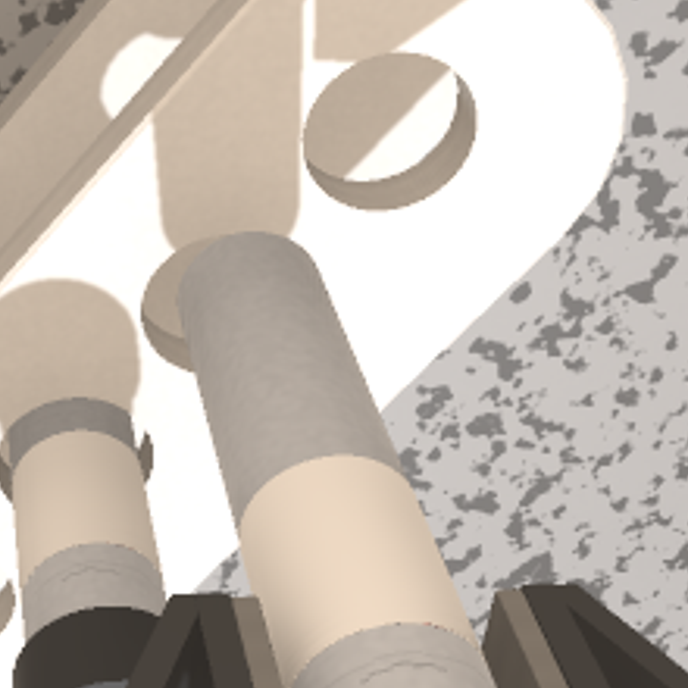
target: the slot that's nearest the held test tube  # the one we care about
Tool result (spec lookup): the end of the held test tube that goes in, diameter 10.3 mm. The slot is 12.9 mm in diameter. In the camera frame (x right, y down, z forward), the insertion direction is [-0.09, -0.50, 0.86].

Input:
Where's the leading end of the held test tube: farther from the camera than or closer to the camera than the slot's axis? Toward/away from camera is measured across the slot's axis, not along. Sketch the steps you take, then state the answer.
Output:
Tip at (246,287), slot at (224,306)
Gap along the axis ≈ 6.2 mm
Pushed straight in, it lands at (231,243)
Its miss has a component of 58.3 px closer to the camera
Scale that way ≈ 11.07 px/mm
Offset = 58.3 / 11.07 = 5.3 mm
So: Closer
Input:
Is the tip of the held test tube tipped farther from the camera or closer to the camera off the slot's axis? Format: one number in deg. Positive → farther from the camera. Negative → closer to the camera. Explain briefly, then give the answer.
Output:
If it were straight, the held test tube would be seen about 34° from end-on
It's seen about 34° from end-on
Its rear end leans 34 - 34 = 0°
So: 0
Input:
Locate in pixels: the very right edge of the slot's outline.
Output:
(304,281)
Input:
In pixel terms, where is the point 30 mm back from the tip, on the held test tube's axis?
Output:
(347,581)
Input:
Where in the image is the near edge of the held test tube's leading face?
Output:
(229,235)
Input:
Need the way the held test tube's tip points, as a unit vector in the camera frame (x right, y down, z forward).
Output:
[-0.09, -0.50, 0.86]
